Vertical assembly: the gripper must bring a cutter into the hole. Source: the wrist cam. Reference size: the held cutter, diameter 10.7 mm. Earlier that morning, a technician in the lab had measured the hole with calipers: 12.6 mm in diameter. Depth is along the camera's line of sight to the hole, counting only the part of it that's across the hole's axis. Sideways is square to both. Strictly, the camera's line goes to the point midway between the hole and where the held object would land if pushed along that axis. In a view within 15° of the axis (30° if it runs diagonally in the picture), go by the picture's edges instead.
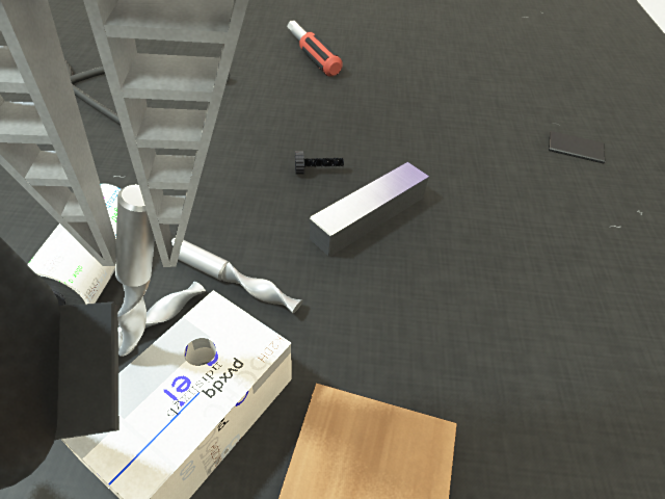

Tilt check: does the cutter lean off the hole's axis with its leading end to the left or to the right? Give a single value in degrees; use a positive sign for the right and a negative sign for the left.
-14
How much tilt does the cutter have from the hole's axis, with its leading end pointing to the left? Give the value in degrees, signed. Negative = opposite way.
14
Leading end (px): x=128, y=345
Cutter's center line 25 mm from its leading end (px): x=131, y=307
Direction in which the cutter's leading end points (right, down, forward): [-0.32, 0.65, 0.69]
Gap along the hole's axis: 5 mm
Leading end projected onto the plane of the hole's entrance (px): x=131, y=351
